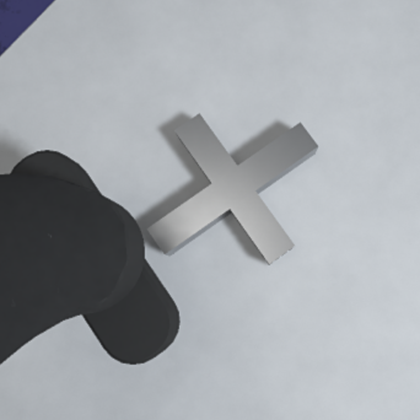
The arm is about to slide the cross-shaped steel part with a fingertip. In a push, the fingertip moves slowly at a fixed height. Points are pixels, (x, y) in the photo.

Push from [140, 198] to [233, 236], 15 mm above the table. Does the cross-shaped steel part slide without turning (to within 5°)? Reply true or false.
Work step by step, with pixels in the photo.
In the photo, it goes mostly right.
The center of mass is at [234, 189].
The push's line passes below the center of mass.
Pushing right, below the center of mass, turns it counterclockwise.
Answer: false
